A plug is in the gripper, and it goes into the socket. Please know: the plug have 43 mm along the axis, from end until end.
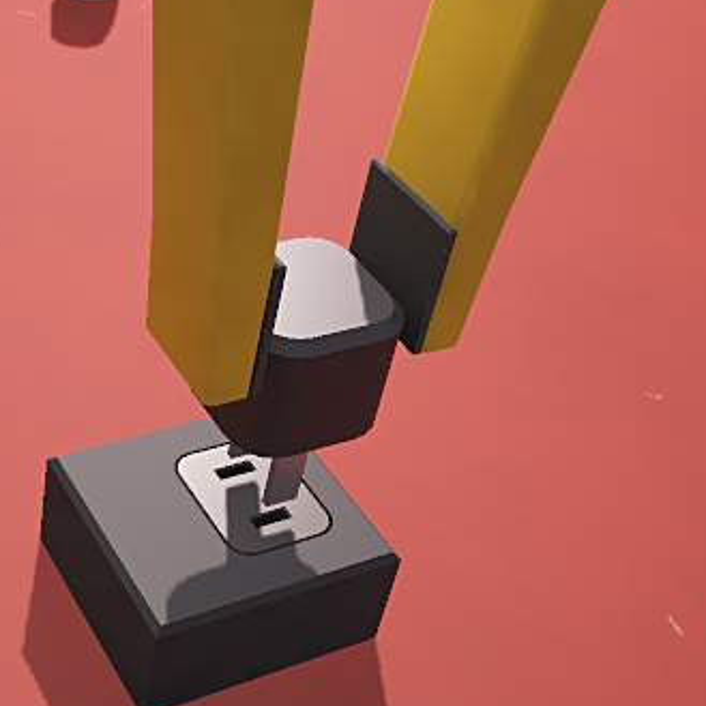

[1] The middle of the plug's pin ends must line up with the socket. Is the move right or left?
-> left
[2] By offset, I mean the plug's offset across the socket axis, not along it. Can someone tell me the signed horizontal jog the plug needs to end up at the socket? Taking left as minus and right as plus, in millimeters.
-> -0.9 mm
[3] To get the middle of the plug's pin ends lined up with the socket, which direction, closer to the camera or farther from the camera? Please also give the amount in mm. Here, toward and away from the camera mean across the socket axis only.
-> 0.9 mm closer
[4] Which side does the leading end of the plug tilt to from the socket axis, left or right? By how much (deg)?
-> 0°
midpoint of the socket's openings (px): x=252, y=493
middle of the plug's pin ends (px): x=261, y=477
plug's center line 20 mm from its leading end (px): x=280, y=393
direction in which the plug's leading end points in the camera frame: [-0.09, 0.76, 0.64]
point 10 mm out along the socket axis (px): x=261, y=453
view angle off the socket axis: 46°
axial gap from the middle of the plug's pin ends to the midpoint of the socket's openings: 3.5 mm
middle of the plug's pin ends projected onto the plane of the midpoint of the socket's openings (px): x=258, y=491
